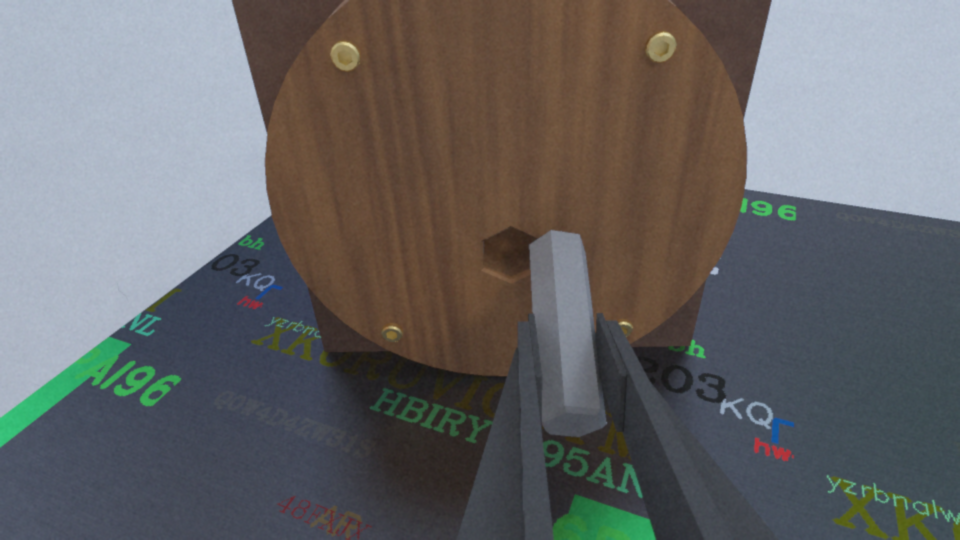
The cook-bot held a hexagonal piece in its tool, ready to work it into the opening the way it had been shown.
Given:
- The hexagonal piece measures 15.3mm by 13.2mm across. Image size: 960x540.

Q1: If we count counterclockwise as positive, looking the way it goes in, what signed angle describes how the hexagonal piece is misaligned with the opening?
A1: 16°
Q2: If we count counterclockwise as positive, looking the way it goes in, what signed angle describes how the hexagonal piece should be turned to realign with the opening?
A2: -16°
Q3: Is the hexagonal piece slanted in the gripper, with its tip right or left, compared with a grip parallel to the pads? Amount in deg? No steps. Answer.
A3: 0°
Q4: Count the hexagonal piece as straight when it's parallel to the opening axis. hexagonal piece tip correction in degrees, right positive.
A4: -2
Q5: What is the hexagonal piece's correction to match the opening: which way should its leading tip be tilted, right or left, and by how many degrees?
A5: Left, 2 degrees
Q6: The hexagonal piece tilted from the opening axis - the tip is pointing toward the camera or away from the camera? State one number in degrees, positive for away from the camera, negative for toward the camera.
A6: -15
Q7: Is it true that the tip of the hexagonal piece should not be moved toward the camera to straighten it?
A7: Yes
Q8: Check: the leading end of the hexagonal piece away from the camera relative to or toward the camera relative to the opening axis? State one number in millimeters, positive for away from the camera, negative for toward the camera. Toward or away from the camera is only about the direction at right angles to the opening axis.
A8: -4.4
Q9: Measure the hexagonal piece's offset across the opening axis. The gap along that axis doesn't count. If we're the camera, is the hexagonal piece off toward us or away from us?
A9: toward us
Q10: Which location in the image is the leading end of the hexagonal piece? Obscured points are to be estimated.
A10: (557, 245)
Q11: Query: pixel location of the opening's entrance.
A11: (511, 255)
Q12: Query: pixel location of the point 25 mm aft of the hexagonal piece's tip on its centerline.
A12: (564, 325)
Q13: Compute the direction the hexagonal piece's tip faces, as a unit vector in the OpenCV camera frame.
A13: [0.01, -0.78, 0.62]
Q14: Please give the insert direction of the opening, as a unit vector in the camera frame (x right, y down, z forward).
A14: [0.01, -0.59, 0.81]
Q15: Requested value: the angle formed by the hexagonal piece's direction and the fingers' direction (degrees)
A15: 33°
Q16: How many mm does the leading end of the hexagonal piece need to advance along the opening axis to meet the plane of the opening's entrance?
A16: 4.0 mm
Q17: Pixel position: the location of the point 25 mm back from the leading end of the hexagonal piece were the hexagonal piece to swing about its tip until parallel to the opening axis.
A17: (566, 306)
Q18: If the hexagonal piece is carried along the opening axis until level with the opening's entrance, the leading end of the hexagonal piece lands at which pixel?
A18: (556, 237)
